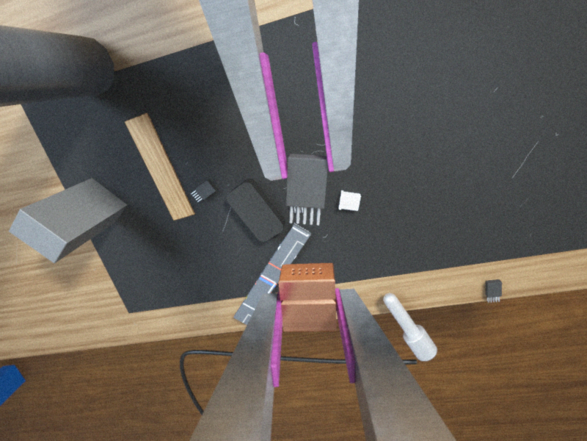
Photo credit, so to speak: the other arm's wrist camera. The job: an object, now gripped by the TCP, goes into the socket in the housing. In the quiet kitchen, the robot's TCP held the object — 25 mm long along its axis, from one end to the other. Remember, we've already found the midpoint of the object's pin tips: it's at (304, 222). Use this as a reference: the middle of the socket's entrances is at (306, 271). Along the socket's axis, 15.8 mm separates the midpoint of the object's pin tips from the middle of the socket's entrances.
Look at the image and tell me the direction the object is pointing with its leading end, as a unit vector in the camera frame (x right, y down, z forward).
[-0.04, 0.91, 0.41]
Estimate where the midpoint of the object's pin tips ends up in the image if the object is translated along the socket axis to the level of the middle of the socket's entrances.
(307, 258)
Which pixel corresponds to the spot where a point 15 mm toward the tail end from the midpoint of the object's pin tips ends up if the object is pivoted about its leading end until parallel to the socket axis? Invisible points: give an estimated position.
(302, 183)
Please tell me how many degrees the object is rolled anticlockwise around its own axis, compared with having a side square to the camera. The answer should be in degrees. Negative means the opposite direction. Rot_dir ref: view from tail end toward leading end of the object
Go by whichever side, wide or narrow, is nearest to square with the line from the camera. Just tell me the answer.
-2
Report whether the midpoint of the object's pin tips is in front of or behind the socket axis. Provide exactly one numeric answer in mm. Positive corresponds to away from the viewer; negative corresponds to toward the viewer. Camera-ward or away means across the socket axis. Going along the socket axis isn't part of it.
9.6
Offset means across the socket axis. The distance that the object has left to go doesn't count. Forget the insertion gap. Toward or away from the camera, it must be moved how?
Toward the camera
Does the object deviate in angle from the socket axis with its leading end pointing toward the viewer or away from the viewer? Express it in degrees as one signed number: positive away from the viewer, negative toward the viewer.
2
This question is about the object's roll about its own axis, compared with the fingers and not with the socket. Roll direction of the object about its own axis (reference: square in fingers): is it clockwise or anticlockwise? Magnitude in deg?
Clockwise, 1 degree
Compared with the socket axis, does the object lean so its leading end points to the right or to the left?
Left
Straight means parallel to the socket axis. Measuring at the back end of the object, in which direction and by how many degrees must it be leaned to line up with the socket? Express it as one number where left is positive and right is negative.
+6°
